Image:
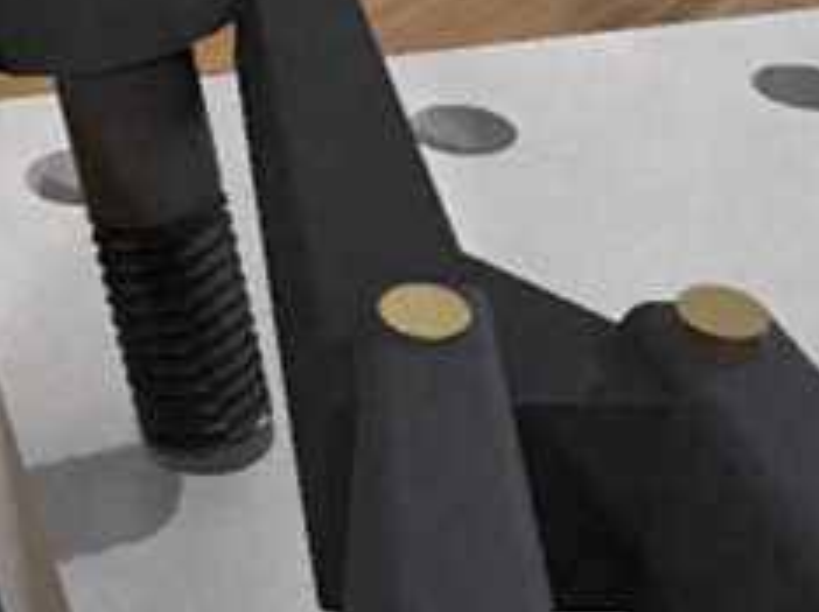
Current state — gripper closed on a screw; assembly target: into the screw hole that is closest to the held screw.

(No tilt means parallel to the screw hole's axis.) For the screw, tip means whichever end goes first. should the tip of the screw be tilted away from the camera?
yes

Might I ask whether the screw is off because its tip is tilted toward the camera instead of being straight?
Yes

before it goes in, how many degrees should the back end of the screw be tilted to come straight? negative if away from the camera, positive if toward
+6°

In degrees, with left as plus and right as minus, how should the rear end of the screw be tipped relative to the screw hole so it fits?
-13°

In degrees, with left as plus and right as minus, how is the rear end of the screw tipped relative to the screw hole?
+13°

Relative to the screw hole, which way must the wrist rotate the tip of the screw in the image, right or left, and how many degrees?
Left, 13 degrees

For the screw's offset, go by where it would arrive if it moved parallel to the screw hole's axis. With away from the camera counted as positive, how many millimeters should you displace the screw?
5.0 mm

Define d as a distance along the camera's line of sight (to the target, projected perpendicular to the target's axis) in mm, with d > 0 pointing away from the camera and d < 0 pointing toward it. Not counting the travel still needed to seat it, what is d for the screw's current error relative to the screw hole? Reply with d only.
-5.0

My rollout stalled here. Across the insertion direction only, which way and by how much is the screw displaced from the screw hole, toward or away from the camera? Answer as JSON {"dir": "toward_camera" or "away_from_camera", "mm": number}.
{"dir": "toward_camera", "mm": 5.0}
